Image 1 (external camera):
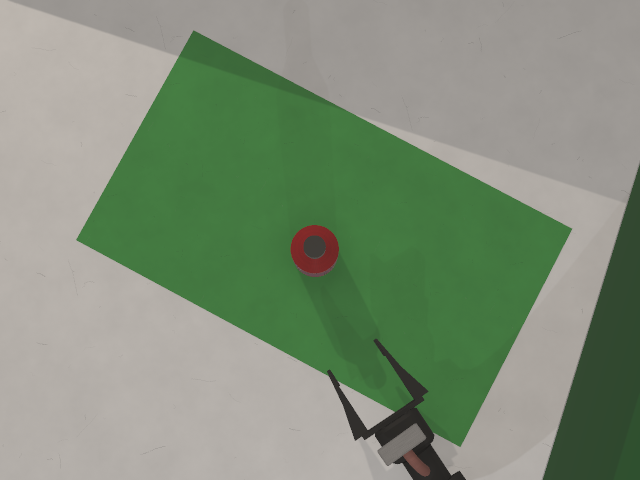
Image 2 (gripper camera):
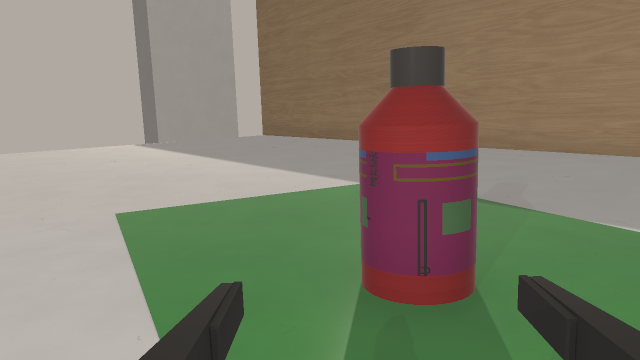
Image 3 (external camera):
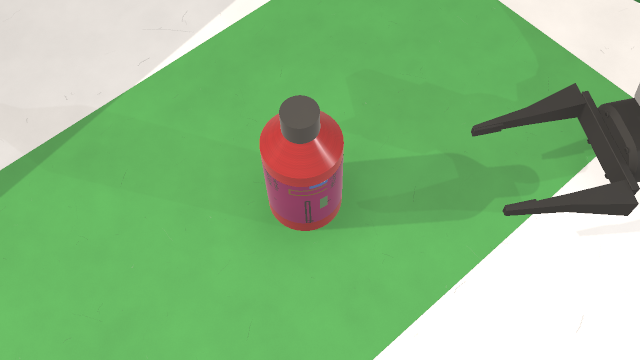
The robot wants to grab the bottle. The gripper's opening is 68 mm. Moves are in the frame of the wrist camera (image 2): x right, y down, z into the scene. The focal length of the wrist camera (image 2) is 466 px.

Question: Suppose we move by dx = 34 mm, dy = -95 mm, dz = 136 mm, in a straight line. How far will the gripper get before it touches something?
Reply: All the way

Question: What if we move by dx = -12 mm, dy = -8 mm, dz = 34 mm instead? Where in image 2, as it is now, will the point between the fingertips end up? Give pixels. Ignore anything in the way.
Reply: [329, 245]
